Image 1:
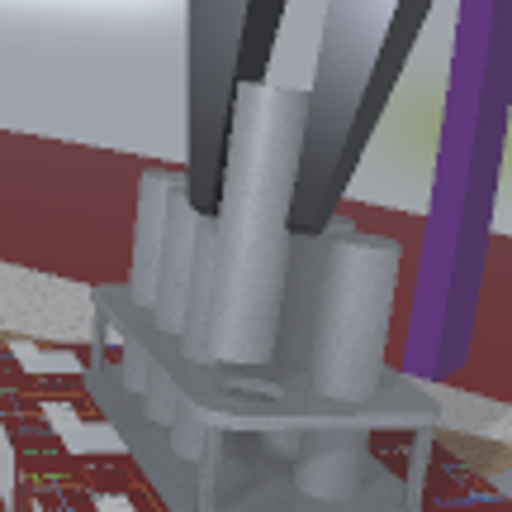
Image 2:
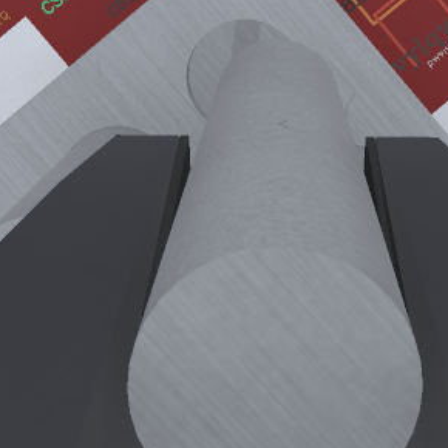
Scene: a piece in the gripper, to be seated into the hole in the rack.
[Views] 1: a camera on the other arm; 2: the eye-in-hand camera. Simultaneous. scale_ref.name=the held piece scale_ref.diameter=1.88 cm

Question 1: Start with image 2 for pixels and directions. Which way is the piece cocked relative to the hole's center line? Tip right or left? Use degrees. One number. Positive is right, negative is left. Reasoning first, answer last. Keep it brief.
Tip at x=277, y=99
50 mm back along its center line: x=276, y=248
If it were straight, that would be at x=275, y=215
The difference has a component of 0.7 px right
At about 11.31 px/mm, that's 0.7 / 11.31 = 0.1 mm
Its rear end leans asin(0.1 / 50) = 0° that way
=> 0

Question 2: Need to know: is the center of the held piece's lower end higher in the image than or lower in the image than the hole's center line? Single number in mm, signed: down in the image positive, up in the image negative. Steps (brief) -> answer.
Tip at x=277, y=99, hole at x=244, y=77
Gap along the axis ≈ 7.8 mm
Pushed straight in, it lands at x=277, y=89
Its miss has a component of 12.7 px down in the image
Scale that way ≈ 6.07 px/mm
Offset = 12.7 / 6.07 = 2.1 mm
=> 2.1

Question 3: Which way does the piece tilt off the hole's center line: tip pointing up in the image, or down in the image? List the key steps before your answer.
Tip at x=277, y=99
50 mm back along its center line: x=276, y=248
If it were straight, that would be at x=275, y=215
The difference has a component of 33.7 px down in the image
At about 11.09 px/mm, that's 33.7 / 11.09 = 3.0 mm
Its rear end leans asin(3.0 / 50) = 3° that way, so its tip points up in the image
=> Up
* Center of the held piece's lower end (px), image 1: x=236, y=353
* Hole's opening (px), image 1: x=249, y=388
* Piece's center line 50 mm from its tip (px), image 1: x=264, y=162
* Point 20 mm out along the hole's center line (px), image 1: x=259, y=314
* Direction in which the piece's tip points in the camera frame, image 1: [-0.13, 0.95, 0.28]
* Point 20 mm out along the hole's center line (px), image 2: x=238, y=102
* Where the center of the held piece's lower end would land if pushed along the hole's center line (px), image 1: x=232, y=382

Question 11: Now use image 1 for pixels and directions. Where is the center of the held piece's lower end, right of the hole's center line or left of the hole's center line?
Left

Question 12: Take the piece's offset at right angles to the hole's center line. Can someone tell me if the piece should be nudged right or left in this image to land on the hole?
It should be nudged right.

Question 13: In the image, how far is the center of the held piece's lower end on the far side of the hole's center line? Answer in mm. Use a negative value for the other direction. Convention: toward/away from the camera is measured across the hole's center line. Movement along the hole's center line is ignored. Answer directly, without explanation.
3.5

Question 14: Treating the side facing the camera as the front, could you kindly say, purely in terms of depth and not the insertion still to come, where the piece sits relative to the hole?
Behind it
